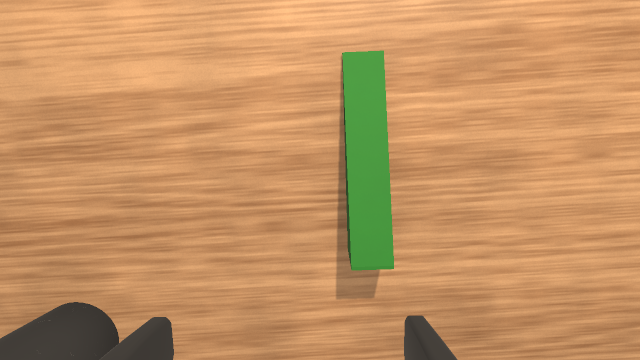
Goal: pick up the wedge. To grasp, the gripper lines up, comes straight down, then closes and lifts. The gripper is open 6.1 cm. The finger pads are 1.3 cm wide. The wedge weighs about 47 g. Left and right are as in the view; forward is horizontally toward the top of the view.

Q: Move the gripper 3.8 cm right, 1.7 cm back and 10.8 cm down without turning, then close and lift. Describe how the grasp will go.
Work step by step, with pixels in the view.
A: Open fingertips: (320, 250) and (432, 249)
Their height above the table: 3.4 cm
Way in: clear.
Between the pads: nothing. They close 0.2 cm short of it.
Answer: The fingers miss it, and close on air.

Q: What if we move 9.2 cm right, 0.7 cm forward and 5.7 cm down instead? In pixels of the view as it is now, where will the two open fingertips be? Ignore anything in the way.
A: (454, 240) and (607, 239)

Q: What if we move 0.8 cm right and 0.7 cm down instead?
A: (208, 324) and (426, 323)

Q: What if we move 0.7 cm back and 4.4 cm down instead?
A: (218, 287) and (379, 285)

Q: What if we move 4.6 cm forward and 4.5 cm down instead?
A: (211, 146) and (383, 144)

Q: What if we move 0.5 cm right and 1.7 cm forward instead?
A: (186, 278) and (425, 276)

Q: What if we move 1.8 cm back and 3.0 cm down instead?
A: (209, 333) and (384, 332)

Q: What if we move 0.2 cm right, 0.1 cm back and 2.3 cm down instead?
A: (205, 298) and (394, 297)
